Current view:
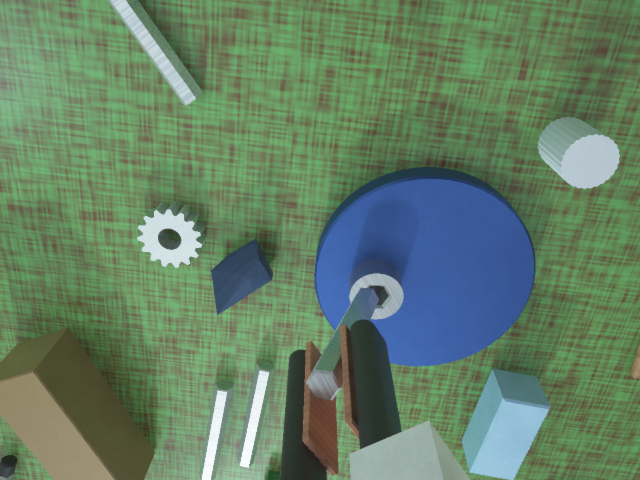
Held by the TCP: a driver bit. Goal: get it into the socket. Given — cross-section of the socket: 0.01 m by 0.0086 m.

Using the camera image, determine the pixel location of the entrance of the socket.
[376, 296]

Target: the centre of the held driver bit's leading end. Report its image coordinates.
[366, 297]

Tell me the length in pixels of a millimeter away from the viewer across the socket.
2.2

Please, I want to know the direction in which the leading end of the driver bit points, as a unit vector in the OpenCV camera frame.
[0.25, -0.23, 0.94]

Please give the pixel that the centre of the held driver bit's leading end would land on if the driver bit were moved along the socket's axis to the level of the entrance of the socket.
[365, 276]

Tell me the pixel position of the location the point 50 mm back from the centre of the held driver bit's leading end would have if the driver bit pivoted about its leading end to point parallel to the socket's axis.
[372, 394]

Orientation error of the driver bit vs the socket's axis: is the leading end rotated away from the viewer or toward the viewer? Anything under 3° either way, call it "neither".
Away

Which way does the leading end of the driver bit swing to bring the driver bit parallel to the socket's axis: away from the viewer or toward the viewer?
Toward

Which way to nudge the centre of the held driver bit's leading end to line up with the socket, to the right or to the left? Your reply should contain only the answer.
Right

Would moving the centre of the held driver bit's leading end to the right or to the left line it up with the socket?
Right

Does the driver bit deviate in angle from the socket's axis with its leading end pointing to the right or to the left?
Right

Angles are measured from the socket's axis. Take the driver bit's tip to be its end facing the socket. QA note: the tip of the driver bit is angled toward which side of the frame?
Right

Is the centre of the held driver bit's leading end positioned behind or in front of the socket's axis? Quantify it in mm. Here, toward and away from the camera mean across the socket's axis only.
In front, 9.5 mm

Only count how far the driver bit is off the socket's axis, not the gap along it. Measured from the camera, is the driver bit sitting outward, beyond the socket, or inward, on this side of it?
Inward

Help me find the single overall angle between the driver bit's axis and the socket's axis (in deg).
17°
